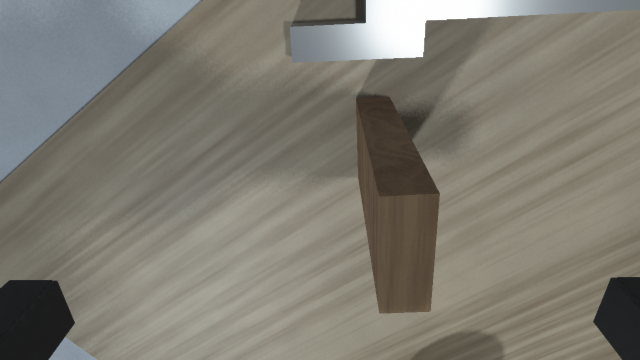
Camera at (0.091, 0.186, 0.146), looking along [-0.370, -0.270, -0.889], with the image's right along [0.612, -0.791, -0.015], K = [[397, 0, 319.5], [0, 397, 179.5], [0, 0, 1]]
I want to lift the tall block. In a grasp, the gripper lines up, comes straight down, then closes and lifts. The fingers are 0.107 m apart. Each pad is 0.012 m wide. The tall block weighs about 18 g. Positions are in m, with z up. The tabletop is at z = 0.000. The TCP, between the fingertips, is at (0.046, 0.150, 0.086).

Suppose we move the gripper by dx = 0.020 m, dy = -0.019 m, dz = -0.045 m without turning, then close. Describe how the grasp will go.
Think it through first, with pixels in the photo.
Open fingertips: (239, 182) and (604, 178)
Their height above the table: 0.041 m
Way in: clear.
The fingers overlap it by 0.033 m from their tips.
Width at the pads: 0.016 m
Once gripped, the pads press on it head-on.
Weight: about 18 g
Center of mass: (385, 182), 0.003 m horizontally from the middle of where it's gripped
The pads can hold that.
Answer: It's held firmly, and lifts cleanly.
